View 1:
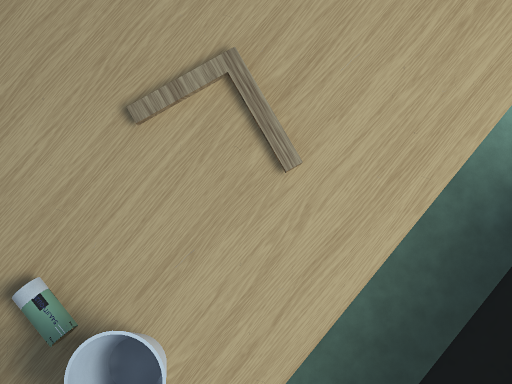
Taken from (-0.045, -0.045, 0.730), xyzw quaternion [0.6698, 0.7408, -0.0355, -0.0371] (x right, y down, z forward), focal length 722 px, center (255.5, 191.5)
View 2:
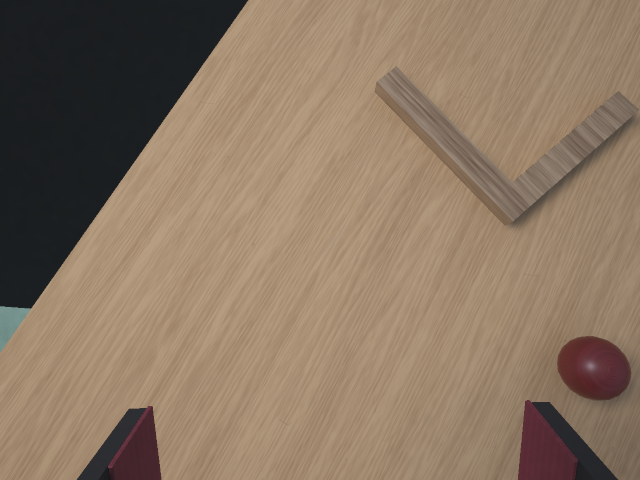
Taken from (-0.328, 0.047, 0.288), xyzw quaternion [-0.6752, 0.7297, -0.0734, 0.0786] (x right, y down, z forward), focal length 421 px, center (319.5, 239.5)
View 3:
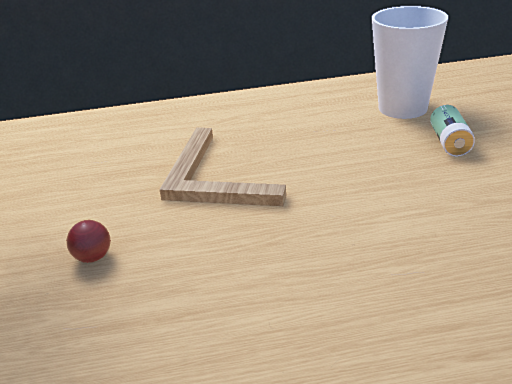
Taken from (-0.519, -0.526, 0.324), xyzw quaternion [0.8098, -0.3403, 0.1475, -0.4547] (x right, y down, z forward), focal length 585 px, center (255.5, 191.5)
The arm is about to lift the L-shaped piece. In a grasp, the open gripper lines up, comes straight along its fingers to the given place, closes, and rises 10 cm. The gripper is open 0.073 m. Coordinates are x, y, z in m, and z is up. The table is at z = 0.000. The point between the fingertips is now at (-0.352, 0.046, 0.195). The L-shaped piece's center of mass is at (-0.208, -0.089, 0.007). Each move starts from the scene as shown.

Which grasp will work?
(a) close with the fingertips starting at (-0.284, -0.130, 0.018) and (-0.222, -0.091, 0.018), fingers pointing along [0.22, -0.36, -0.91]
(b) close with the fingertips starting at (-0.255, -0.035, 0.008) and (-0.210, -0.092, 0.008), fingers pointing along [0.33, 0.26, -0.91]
(b)

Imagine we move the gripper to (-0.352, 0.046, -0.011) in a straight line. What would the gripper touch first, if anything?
The table

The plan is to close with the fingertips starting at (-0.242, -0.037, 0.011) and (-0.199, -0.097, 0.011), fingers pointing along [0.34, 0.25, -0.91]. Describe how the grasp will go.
It's held firmly, and lifts cleanly.
